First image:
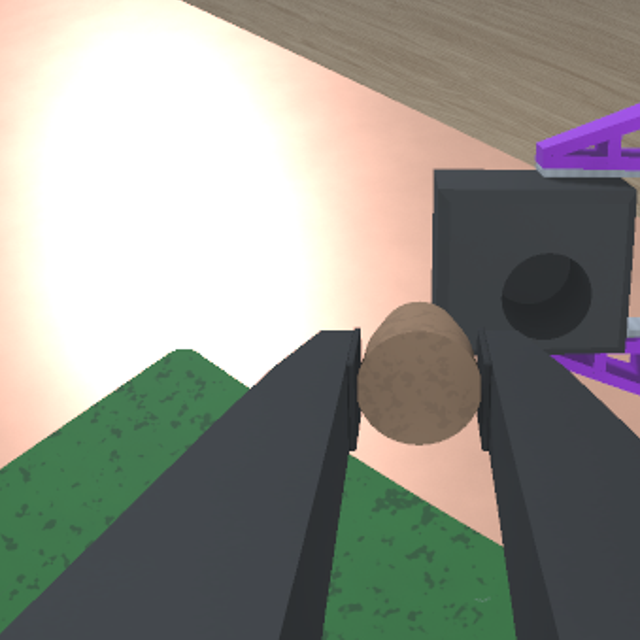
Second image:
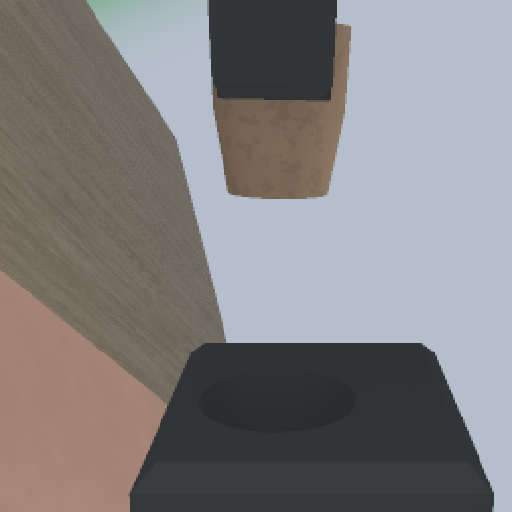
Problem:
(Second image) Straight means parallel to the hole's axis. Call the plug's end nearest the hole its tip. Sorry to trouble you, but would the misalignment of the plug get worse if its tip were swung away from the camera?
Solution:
No
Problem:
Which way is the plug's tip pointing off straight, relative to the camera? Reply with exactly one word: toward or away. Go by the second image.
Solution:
toward
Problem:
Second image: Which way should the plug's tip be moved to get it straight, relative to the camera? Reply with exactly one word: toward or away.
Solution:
away
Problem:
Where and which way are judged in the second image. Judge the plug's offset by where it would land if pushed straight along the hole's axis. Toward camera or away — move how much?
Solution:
27.2 mm toward the camera.
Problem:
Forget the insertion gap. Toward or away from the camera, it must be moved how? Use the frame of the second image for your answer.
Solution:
Toward the camera
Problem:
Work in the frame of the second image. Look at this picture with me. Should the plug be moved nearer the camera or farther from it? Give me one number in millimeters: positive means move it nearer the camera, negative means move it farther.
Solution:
+27.2 mm
